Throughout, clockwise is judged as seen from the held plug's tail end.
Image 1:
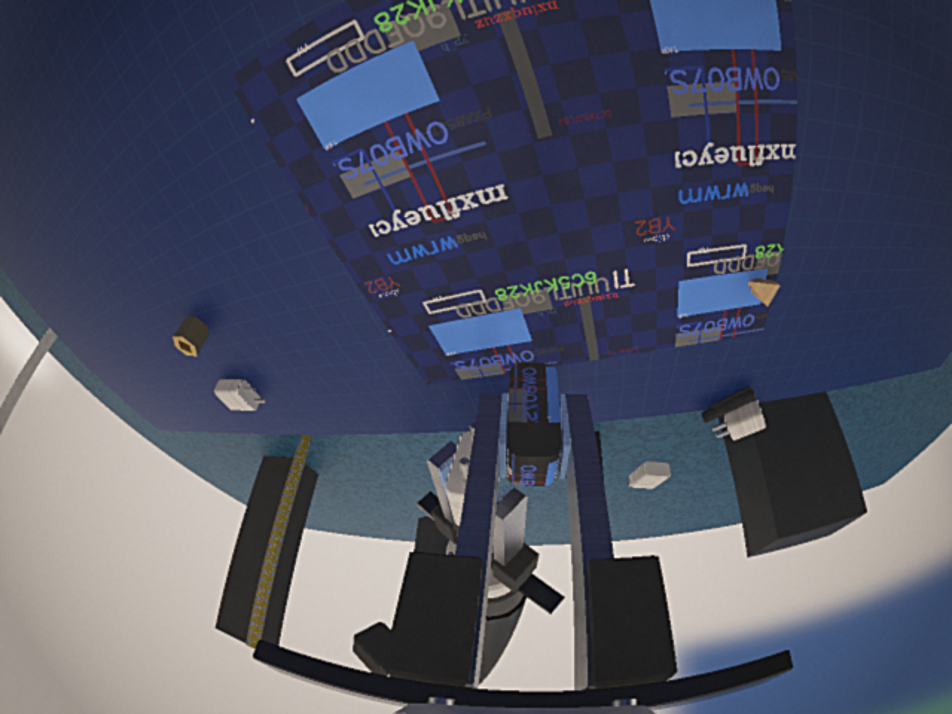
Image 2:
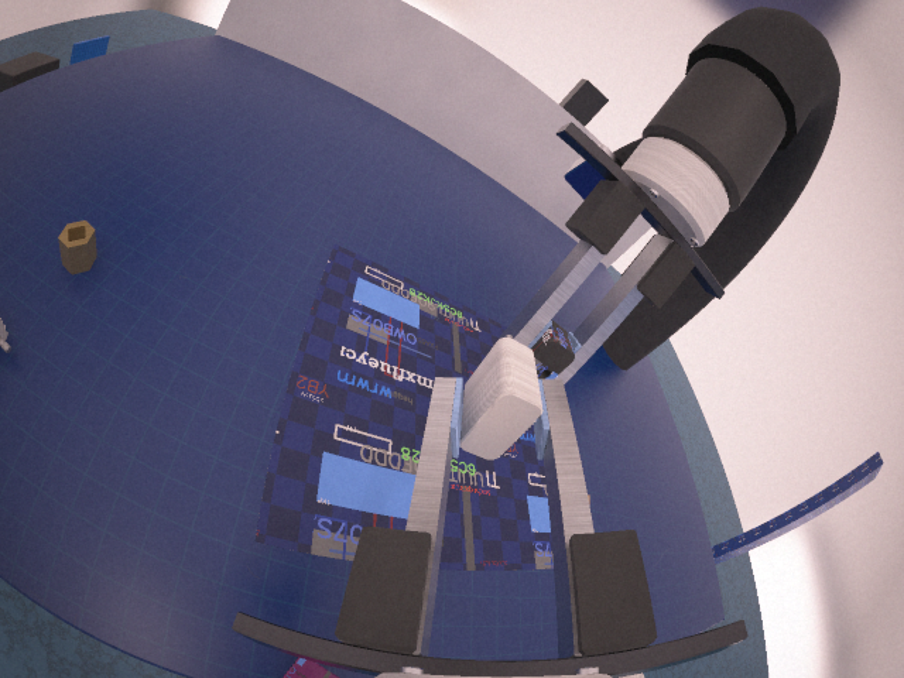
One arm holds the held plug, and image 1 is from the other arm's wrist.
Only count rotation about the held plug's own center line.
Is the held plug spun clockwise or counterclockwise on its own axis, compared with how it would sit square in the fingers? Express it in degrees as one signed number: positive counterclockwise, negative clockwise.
-30.4
